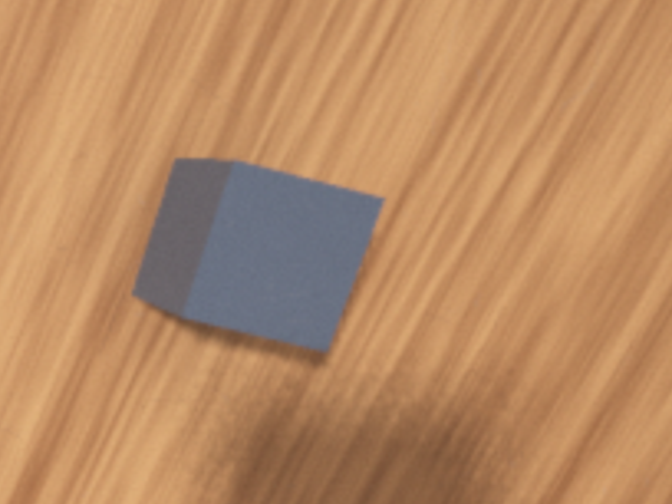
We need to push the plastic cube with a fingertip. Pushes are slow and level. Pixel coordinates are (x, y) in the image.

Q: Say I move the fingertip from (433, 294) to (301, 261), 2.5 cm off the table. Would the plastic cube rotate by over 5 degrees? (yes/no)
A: no
